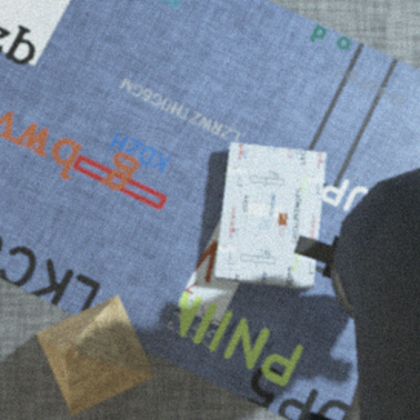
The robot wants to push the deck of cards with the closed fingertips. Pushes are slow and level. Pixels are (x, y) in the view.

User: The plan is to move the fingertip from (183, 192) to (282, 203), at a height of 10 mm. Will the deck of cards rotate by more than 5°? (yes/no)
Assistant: yes
